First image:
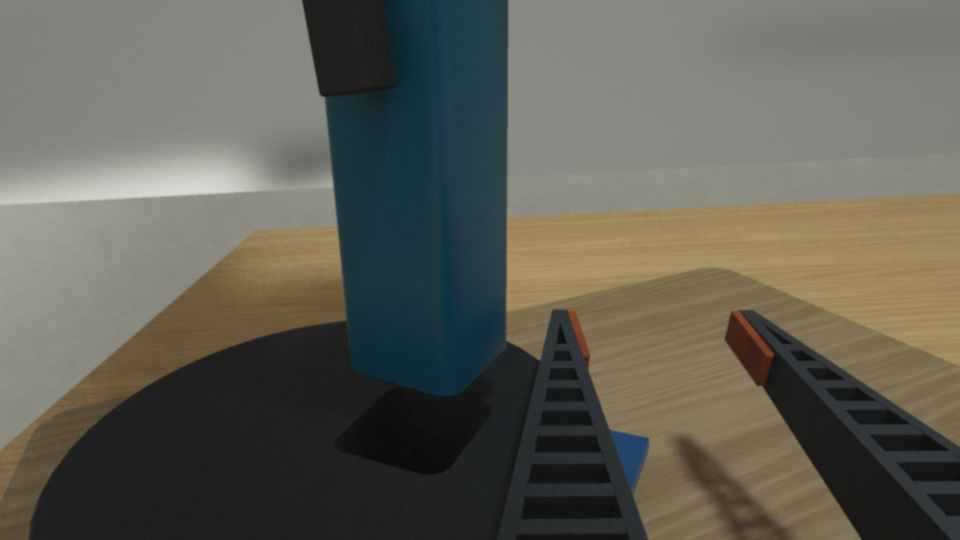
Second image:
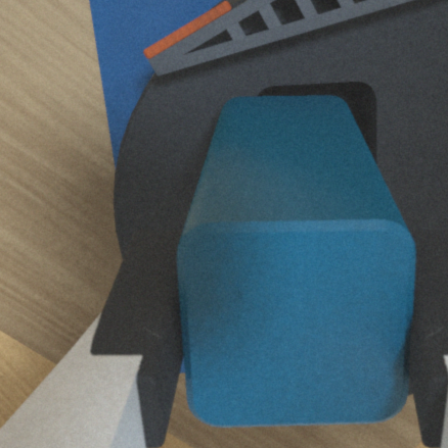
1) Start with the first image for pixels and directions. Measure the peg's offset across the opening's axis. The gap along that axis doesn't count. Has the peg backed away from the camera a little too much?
Yes
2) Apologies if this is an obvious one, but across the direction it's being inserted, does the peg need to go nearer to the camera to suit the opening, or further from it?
nearer
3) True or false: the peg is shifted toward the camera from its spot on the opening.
False
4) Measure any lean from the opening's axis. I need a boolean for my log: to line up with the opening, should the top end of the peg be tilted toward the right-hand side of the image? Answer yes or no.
no
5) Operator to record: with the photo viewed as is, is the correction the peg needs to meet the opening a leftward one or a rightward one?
Leftward
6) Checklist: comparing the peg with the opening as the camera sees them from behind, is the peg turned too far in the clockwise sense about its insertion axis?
Yes
